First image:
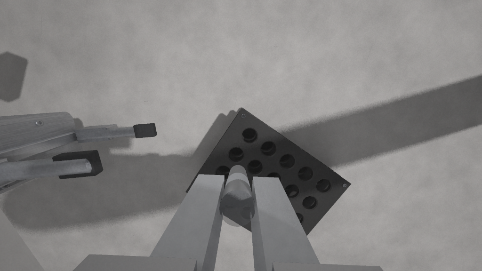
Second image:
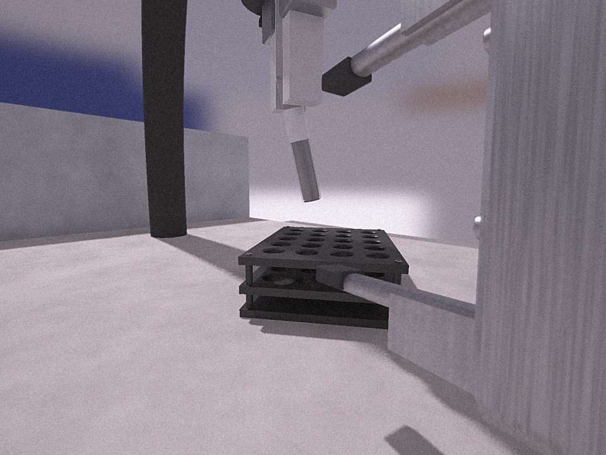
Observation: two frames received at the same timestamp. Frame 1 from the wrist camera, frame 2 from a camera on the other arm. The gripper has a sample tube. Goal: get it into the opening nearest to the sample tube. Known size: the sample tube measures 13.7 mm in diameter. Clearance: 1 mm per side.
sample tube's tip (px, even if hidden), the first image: [237, 173]
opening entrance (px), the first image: [236, 155]
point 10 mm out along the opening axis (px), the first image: [235, 158]
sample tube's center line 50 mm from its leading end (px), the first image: [237, 187]
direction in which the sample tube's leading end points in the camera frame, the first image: [-0.02, 0.05, 1.00]
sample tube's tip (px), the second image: [311, 200]
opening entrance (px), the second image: [307, 252]
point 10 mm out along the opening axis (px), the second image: [307, 238]
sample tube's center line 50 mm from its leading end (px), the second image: [296, 127]
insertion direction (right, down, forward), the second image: [-0.01, 0.99, 0.16]
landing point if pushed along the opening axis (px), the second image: [311, 250]
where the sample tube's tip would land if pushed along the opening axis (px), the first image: [238, 159]
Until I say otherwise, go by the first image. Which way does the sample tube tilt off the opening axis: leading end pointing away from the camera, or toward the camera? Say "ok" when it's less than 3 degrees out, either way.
away
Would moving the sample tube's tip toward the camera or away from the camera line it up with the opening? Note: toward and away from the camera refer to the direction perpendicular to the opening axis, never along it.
toward
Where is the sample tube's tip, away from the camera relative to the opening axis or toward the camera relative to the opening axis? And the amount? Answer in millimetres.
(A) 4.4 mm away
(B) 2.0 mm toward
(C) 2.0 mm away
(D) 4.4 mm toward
A
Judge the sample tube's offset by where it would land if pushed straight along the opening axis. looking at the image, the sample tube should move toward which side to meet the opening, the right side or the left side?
the left side
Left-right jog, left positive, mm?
2.9 mm
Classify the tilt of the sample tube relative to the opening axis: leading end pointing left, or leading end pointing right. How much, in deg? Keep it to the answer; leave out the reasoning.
0 degrees
